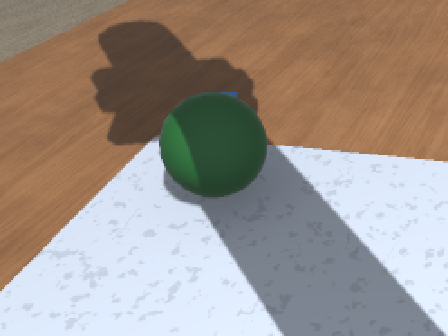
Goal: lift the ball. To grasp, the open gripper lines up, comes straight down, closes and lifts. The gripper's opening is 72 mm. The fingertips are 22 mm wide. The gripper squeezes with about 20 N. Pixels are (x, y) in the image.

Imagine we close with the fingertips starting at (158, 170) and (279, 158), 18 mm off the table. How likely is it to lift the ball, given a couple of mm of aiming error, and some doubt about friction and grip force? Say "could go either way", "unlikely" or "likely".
likely
